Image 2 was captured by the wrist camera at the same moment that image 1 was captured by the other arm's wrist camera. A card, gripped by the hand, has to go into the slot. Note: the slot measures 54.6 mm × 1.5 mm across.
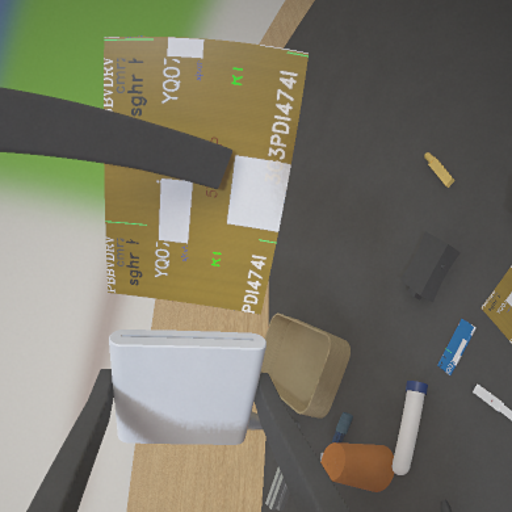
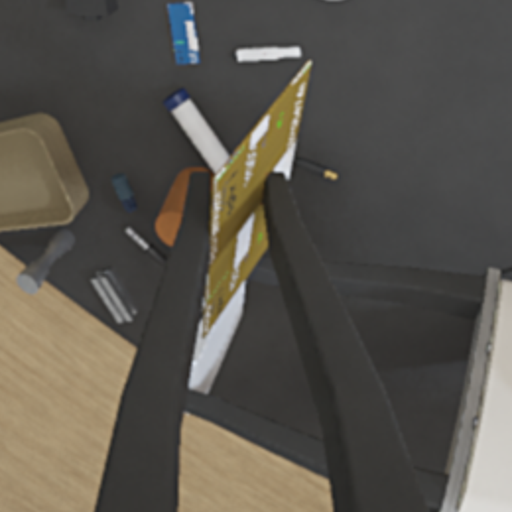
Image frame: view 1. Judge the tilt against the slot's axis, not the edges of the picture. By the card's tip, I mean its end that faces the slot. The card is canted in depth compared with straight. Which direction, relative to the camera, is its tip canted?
Away from the camera

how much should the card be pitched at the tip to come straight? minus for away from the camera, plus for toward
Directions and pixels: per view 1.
+2°

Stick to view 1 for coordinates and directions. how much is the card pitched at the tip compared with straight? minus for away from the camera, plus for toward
-2°

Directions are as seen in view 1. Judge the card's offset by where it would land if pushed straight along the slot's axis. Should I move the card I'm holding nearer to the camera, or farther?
I should move it farther.

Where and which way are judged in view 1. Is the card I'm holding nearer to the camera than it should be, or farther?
It's nearer than it should be.

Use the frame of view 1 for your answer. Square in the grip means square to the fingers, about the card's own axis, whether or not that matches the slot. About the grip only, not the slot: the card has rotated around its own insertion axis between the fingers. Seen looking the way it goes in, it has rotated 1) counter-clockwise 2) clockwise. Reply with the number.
2

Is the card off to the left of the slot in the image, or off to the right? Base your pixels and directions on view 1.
It's off to the left.

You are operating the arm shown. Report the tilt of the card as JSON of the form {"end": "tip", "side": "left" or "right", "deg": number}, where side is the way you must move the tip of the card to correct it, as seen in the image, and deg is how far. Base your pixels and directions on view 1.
{"end": "tip", "side": "right", "deg": 2}

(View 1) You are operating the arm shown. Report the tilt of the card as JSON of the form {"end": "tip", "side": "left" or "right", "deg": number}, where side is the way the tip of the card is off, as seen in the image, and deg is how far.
{"end": "tip", "side": "left", "deg": 2}

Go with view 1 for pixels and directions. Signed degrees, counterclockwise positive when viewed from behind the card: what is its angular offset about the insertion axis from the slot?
-10

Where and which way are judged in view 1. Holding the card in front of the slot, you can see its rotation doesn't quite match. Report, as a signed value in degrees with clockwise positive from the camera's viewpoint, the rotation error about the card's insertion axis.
+10 degrees

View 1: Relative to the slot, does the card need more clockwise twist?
No.
